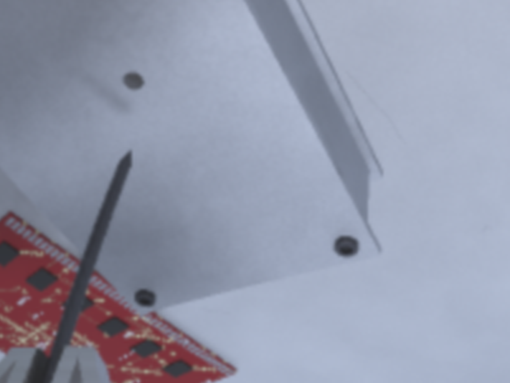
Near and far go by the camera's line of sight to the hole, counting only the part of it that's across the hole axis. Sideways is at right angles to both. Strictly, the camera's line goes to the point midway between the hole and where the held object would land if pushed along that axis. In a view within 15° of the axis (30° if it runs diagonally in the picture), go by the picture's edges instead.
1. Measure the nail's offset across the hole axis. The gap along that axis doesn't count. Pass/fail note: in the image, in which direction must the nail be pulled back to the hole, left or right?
Left
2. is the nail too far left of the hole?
no
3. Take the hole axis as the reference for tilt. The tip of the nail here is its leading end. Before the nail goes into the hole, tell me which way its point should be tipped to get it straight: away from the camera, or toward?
Toward
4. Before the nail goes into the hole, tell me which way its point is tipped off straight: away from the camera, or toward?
Away
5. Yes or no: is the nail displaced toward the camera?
No
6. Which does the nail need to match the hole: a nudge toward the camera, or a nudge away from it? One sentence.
It needs a nudge toward the camera.
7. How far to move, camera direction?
7.3 mm toward the camera.
